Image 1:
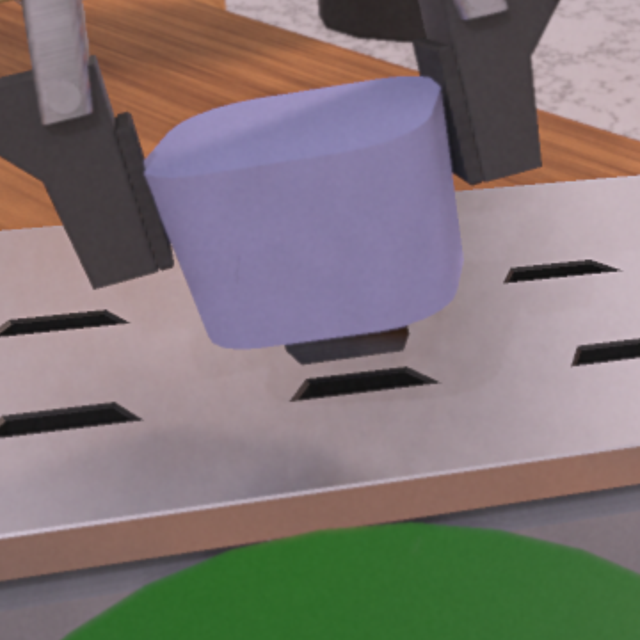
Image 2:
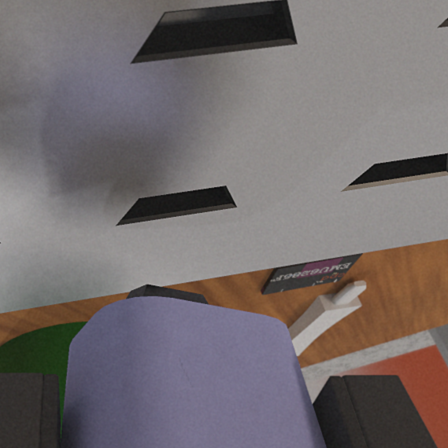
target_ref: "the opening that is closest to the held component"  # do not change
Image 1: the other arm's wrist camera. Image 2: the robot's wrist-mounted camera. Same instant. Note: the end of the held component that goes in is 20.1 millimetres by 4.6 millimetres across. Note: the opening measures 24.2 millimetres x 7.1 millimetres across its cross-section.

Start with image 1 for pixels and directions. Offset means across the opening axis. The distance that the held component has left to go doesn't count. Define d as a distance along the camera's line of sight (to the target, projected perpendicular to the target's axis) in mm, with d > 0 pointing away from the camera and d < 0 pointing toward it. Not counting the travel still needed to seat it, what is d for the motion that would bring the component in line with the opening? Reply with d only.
14.7

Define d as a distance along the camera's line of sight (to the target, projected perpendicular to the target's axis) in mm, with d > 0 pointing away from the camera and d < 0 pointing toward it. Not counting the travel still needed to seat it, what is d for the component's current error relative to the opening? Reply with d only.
-14.7

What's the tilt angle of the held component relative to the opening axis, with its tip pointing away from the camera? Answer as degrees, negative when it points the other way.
+1

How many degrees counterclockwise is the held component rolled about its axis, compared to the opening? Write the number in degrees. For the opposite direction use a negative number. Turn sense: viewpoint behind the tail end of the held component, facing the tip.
-20

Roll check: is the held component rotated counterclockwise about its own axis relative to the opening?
no

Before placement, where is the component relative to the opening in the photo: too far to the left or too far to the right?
It's too far to the left.

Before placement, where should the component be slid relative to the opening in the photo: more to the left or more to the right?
It should be slid more to the right.

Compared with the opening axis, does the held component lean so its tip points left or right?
right

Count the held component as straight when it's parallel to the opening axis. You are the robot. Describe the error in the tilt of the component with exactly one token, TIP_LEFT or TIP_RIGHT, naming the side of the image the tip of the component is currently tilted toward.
TIP_RIGHT
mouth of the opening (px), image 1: (361, 382)
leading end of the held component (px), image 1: (354, 352)
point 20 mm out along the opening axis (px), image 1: (356, 274)
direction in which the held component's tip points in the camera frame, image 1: [0.17, 0.89, 0.43]
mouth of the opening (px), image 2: (179, 204)
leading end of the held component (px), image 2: (171, 293)
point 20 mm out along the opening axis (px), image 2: (211, 292)
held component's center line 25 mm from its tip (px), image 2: (184, 418)
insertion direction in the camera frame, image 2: [-0.18, -0.76, 0.62]
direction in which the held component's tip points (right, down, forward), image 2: [0.00, -0.77, 0.64]
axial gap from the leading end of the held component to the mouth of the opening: 12.1 mm
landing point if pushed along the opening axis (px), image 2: (155, 244)
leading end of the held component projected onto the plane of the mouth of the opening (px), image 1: (357, 420)

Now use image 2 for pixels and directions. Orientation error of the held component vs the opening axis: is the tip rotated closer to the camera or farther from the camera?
farther

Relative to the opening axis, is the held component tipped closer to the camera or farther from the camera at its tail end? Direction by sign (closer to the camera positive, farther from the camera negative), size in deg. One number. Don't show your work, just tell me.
+4

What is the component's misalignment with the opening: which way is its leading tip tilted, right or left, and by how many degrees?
Right, 10 degrees

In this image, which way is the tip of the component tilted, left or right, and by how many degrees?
Right, 10 degrees
